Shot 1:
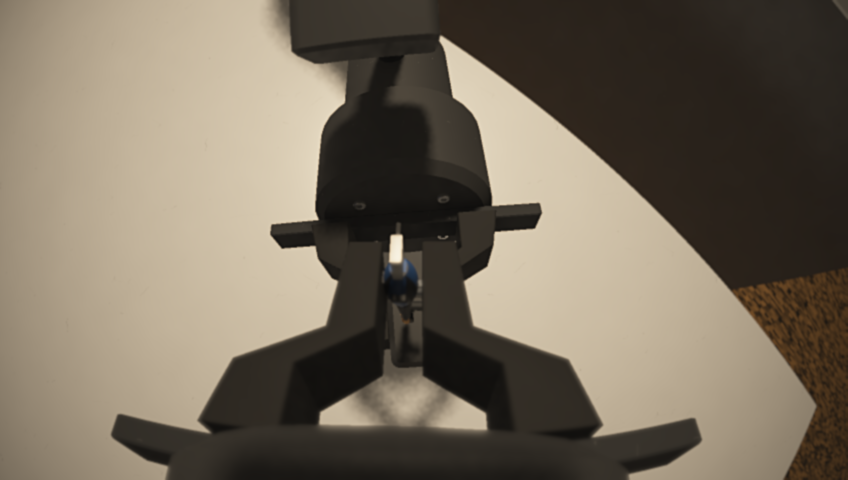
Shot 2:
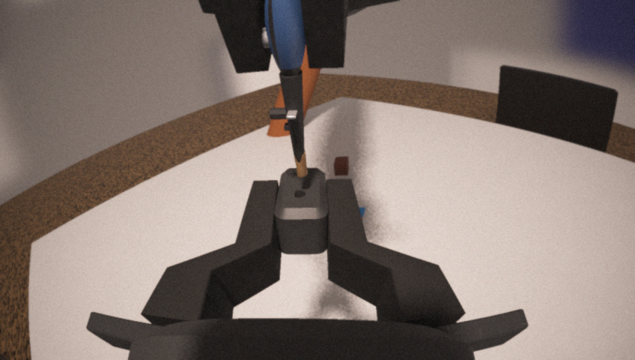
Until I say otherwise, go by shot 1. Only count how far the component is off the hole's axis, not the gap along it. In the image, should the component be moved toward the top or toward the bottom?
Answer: Top
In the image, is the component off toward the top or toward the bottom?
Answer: Bottom
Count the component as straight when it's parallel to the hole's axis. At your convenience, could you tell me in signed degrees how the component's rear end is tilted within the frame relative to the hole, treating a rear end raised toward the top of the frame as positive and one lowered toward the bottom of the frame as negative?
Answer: +10.6°
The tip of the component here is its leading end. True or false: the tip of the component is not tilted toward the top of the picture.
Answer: True
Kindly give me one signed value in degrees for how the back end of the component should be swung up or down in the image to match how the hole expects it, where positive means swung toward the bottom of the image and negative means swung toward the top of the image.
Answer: +10.6°
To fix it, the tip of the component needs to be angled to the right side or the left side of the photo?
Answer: It needs to be angled to the right side.
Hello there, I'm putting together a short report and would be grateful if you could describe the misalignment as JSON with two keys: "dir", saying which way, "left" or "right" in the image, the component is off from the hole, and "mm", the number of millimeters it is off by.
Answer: {"dir": "left", "mm": 0.9}
